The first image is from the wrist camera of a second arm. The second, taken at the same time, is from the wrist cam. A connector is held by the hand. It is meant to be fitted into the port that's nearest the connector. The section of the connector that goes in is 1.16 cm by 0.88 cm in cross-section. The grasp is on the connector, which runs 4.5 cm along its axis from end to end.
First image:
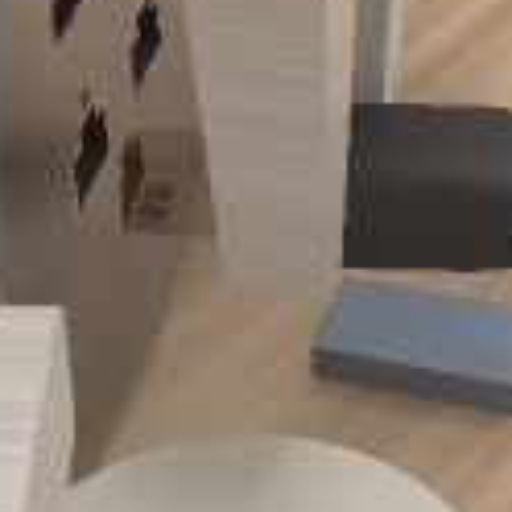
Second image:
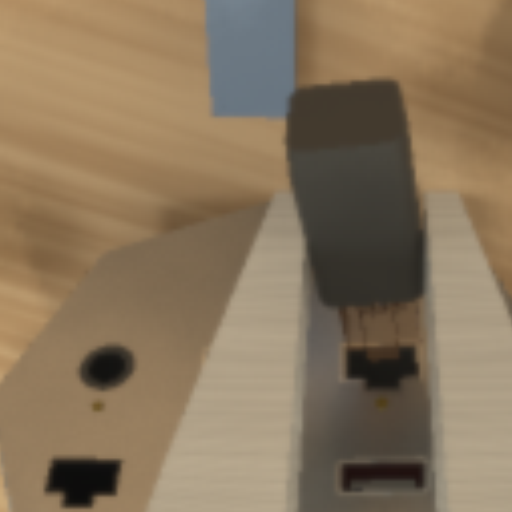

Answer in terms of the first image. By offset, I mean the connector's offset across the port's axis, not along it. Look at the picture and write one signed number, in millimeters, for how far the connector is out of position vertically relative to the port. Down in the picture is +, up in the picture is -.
+2.1 mm
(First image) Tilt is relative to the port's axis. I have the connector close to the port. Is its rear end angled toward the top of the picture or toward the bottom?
Top
